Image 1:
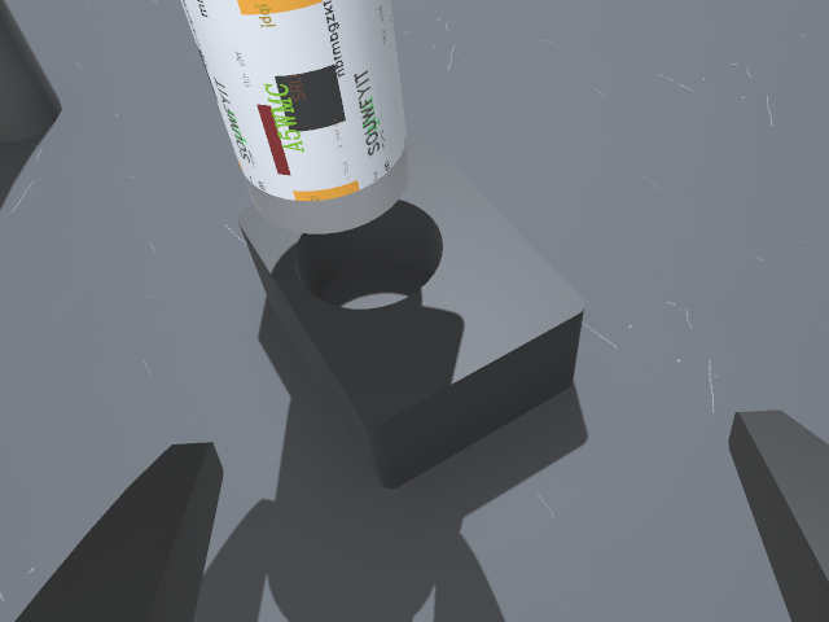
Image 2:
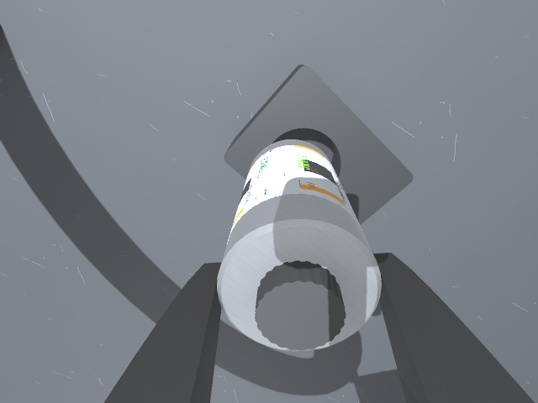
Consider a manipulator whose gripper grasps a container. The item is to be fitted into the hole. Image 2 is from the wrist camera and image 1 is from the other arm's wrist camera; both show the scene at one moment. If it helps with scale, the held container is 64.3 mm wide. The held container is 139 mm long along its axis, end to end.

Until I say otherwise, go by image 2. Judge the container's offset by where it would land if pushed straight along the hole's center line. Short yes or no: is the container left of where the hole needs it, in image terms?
Yes

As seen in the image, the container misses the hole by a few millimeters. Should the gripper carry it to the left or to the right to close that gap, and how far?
To the right, 10.4 mm

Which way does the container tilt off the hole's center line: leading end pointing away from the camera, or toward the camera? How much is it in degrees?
0°

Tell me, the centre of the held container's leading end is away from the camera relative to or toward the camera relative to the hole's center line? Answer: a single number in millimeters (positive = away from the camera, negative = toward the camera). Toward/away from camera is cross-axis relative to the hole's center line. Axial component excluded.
-2.3

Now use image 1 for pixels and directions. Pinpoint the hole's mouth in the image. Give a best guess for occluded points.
(368, 249)

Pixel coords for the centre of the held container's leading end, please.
(330, 178)

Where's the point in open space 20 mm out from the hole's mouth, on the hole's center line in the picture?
(361, 217)

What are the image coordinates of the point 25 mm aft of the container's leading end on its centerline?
(319, 128)

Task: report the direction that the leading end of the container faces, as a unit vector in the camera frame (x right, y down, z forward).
[0.09, 0.60, 0.79]

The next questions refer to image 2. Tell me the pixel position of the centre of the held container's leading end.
(291, 181)

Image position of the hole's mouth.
(302, 166)

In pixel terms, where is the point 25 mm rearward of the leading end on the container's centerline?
(291, 194)

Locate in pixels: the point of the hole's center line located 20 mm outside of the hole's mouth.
(303, 174)

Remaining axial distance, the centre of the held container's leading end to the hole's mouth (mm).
39.0 mm

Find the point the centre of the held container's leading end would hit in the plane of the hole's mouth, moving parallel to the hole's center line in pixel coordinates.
(289, 165)

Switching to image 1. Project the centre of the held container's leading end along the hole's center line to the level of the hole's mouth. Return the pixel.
(346, 244)
